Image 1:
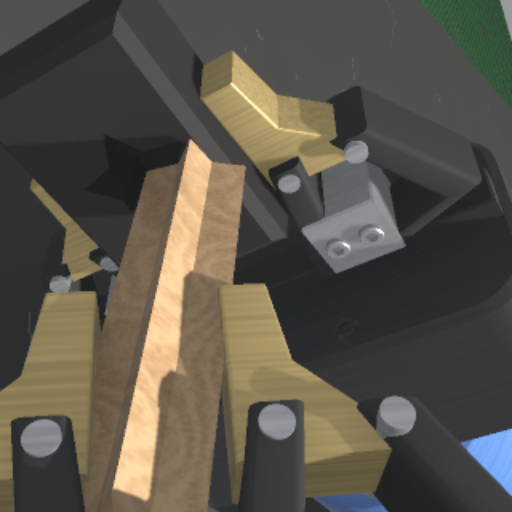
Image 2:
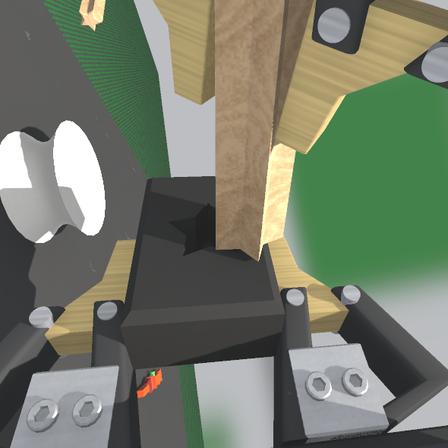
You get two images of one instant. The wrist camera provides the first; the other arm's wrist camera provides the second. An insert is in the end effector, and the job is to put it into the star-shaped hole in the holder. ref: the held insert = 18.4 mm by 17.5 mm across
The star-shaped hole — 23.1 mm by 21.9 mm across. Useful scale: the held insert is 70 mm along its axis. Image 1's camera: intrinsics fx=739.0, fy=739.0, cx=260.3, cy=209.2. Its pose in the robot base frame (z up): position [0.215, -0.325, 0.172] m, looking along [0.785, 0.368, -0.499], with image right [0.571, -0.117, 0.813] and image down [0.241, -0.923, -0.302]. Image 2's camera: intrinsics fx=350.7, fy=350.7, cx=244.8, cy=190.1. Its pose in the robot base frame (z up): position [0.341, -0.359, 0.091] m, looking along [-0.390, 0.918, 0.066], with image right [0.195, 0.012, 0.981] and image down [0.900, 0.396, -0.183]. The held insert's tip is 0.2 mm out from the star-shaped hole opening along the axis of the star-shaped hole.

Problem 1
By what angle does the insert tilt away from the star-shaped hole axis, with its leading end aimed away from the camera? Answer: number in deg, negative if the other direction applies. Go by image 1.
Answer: -0.5
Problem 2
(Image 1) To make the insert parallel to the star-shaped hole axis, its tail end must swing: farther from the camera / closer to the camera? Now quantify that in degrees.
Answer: 0.5° closer
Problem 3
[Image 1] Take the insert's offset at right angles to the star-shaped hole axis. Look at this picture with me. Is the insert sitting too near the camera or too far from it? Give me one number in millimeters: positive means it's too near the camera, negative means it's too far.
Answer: +3.9 mm
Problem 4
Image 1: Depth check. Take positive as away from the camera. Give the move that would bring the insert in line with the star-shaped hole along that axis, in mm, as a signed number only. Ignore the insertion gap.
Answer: +3.9
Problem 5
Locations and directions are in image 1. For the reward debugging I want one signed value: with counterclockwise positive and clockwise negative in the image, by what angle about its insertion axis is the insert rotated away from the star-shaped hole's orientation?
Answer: -25.6°
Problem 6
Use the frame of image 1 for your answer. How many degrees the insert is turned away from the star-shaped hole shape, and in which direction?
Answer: 25.6° clockwise
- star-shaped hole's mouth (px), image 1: [142, 180]
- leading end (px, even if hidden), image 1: [199, 178]
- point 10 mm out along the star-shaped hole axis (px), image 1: [132, 213]
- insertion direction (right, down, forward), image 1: [0.05, -0.62, 0.78]
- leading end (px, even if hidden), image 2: [246, 238]
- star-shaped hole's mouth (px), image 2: [209, 229]
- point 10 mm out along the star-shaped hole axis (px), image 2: [208, 200]
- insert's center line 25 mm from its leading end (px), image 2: [251, 158]
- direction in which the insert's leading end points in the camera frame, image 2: [-0.05, 0.80, 0.59]
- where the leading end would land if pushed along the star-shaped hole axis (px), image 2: [246, 238]
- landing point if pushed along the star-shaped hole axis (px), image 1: [199, 177]
